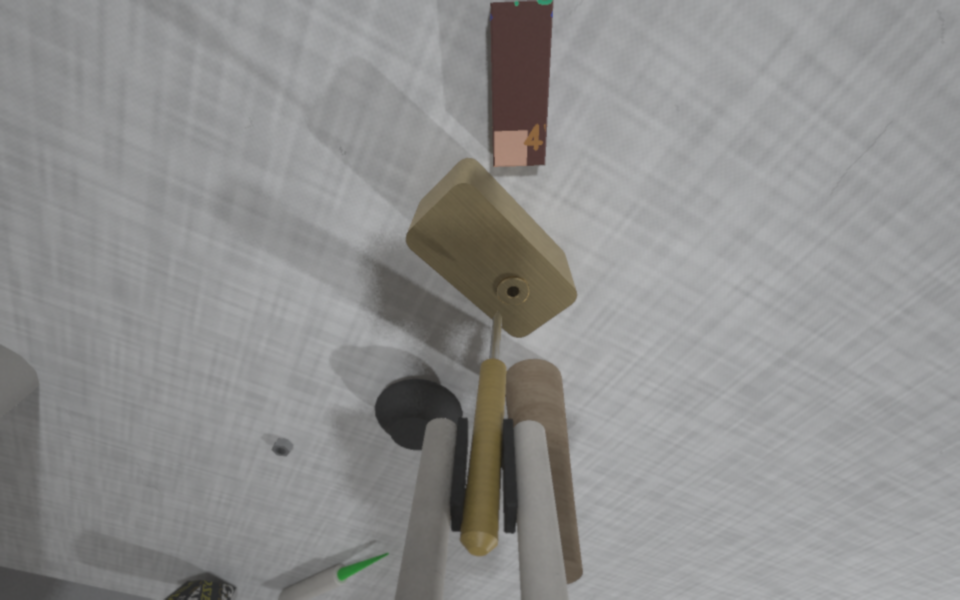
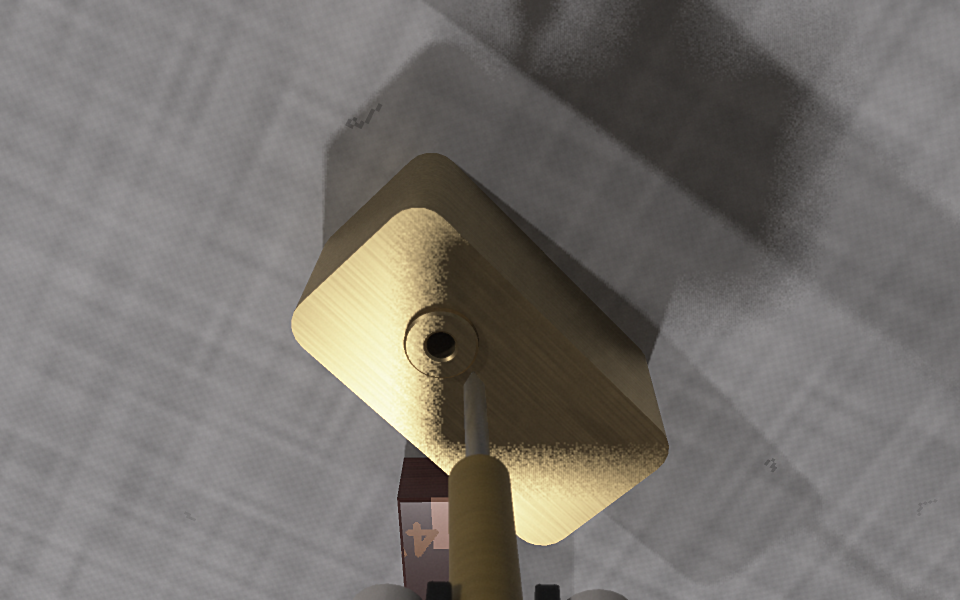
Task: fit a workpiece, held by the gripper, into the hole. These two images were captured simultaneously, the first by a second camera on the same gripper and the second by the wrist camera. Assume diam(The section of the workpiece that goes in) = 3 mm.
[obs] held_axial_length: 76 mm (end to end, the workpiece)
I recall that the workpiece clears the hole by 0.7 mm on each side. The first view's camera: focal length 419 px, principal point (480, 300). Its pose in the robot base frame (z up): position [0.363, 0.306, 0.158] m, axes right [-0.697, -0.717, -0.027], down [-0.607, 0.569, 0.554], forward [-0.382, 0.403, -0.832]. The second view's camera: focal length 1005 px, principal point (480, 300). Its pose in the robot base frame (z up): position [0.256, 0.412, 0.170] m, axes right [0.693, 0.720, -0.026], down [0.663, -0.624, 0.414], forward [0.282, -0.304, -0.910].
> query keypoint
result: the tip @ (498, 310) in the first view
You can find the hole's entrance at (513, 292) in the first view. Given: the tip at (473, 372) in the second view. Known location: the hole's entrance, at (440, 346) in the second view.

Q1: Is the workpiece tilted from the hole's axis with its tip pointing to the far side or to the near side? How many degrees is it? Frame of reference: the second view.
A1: 1° to the far side
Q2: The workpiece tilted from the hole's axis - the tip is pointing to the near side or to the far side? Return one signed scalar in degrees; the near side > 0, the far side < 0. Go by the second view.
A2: -1
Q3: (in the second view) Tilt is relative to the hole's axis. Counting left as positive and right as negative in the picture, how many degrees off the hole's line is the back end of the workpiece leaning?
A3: -3°
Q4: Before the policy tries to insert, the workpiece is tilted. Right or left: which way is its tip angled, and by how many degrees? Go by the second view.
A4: Left, 3 degrees
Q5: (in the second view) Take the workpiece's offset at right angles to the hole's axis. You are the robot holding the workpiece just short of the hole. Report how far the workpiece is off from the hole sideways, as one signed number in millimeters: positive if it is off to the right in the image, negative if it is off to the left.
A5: +5.2 mm
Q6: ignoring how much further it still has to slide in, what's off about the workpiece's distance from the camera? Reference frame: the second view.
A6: it's too close
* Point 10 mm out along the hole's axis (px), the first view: (514, 308)
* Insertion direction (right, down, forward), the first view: [0.03, -0.55, 0.83]
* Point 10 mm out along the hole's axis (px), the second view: (436, 378)
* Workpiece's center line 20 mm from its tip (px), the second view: (477, 447)
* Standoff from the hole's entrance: 10.0 mm
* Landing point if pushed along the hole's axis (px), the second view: (475, 341)
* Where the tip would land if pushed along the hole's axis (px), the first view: (498, 294)
